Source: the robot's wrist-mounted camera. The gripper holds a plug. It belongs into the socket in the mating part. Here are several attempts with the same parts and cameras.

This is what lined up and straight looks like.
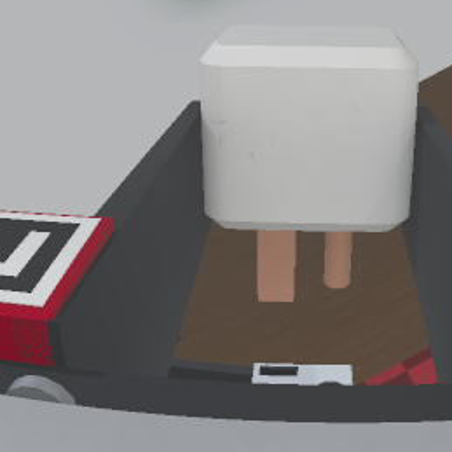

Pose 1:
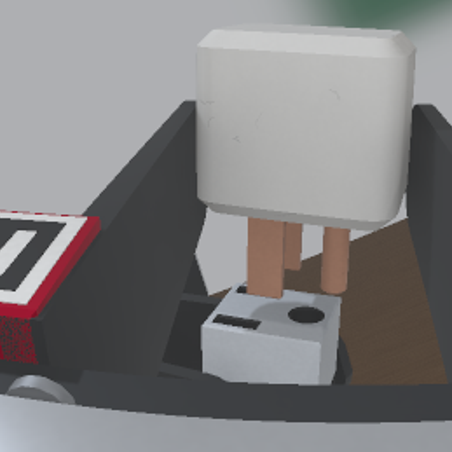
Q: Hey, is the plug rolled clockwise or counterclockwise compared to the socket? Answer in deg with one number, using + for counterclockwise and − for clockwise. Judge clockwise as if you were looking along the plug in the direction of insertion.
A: -1

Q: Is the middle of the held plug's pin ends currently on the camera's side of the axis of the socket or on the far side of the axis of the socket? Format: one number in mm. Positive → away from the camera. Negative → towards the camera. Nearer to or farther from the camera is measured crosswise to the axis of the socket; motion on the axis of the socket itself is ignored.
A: 3

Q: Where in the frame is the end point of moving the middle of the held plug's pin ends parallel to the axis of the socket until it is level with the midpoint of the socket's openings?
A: (301,303)

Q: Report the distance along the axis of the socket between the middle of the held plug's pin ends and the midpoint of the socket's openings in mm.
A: 4 mm

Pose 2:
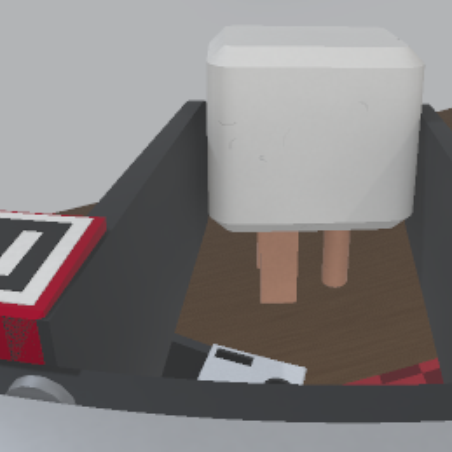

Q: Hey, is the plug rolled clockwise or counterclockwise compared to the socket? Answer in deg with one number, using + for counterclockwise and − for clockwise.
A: 14

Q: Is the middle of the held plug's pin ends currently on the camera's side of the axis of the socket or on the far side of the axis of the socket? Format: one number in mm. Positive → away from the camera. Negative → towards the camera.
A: 0

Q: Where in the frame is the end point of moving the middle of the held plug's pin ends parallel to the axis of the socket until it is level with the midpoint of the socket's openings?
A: (277,387)

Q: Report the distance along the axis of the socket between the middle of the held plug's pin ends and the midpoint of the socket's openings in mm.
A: 26 mm

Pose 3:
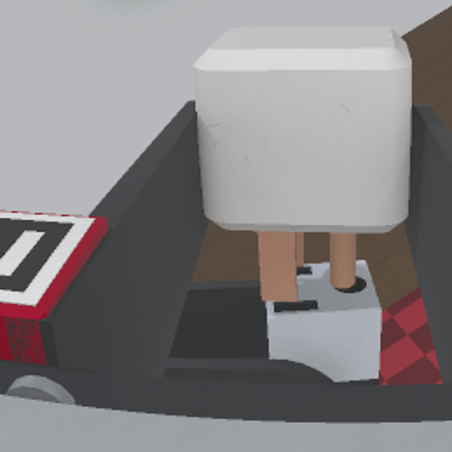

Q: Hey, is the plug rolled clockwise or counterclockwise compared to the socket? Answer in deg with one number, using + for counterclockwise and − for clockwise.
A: -10

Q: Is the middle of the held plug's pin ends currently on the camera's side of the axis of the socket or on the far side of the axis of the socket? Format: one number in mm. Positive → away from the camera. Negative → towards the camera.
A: -4

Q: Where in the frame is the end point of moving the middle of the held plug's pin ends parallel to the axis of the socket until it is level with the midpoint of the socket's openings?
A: (311,297)

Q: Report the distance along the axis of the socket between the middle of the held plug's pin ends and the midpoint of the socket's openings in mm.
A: 3 mm

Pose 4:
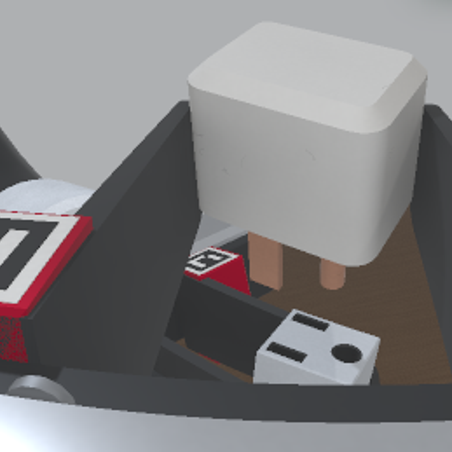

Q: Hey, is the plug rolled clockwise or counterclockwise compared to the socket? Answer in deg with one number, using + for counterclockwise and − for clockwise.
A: -3

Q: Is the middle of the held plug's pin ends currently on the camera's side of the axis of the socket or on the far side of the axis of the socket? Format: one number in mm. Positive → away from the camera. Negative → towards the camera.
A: -2

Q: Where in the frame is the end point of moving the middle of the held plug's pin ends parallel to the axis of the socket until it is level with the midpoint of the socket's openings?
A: (293,346)

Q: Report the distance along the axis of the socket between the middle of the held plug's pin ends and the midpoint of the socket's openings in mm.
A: 19 mm

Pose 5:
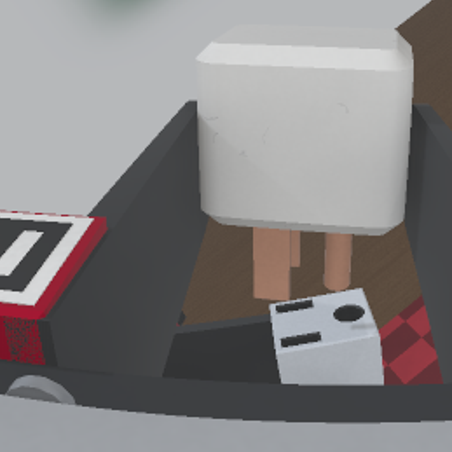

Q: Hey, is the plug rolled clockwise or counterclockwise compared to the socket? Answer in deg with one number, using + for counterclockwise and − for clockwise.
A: -14

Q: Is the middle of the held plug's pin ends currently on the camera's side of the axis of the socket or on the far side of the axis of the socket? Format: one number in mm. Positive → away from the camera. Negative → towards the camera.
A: -11

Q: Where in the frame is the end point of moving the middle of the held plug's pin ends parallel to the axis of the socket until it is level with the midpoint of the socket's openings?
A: (315,349)

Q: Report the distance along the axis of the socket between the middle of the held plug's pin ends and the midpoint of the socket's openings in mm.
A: 16 mm
